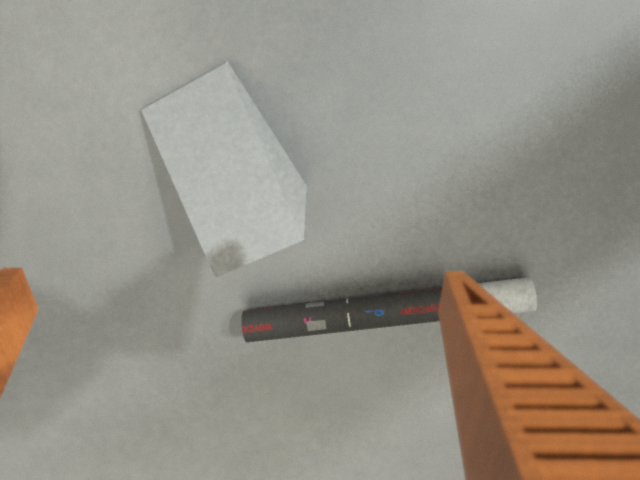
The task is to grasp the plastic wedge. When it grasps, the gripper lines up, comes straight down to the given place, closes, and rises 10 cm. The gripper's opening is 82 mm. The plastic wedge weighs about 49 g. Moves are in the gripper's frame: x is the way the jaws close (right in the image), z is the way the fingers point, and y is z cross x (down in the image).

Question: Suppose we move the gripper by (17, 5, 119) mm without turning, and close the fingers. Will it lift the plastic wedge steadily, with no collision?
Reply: No.
